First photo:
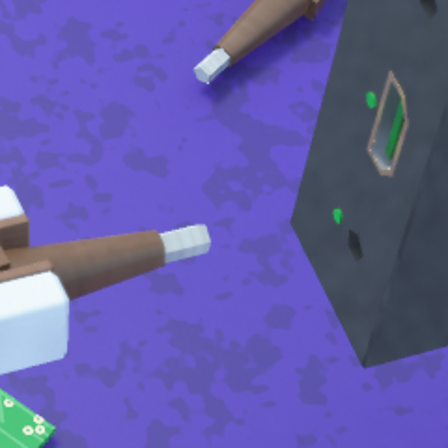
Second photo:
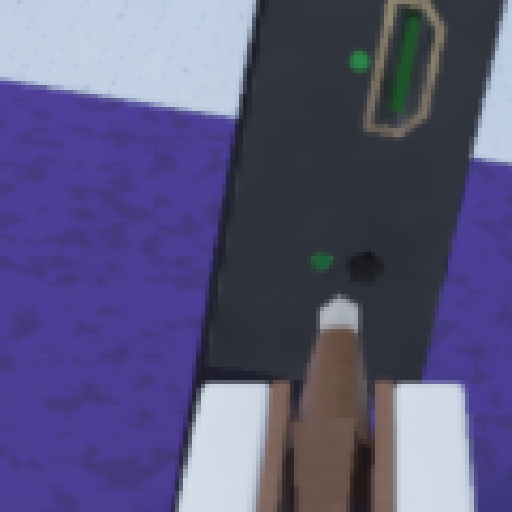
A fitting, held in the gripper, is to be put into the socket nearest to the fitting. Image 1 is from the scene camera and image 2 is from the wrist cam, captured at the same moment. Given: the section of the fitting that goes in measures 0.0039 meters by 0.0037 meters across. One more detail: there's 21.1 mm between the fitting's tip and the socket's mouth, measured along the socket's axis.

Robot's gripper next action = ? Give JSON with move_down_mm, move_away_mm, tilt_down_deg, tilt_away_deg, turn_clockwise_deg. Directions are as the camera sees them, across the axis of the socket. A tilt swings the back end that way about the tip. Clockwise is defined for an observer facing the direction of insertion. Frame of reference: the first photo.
{"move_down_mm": 5.9, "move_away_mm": 3.2, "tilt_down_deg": 0, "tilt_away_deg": 0, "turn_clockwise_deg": 16}
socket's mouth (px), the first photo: [355, 245]
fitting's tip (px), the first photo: [205, 236]
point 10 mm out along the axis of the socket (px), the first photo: [286, 263]
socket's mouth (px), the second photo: [365, 268]
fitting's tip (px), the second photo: [340, 313]
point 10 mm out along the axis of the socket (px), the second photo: [364, 312]
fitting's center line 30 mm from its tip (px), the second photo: [331, 498]
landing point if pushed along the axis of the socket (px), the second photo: [345, 218]
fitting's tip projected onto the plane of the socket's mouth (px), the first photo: [352, 200]
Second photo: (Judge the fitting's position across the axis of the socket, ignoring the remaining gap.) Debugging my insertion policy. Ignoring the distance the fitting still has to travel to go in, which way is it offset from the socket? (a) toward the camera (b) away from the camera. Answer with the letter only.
a
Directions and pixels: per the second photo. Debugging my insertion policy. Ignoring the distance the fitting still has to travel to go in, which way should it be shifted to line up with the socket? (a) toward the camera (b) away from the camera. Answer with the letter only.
b
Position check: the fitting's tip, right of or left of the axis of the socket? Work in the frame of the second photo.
left
